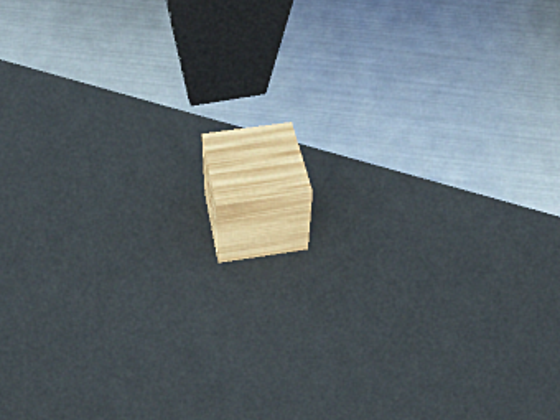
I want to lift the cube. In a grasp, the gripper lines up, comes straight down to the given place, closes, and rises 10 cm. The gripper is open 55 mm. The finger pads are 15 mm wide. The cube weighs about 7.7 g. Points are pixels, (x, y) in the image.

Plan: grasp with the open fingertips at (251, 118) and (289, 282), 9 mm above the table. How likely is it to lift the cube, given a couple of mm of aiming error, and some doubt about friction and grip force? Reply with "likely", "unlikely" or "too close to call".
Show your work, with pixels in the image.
Way in: clear.
The fingers overlap it by 14 mm from their tips.
Width at the pads: 23 mm
Once gripped, the pads press on it head-on.
Weight: about 7.7 g
Center of mass: (255, 192), 4 mm horizontally from the middle of where it's gripped
The pads can hold that.
Answer: likely
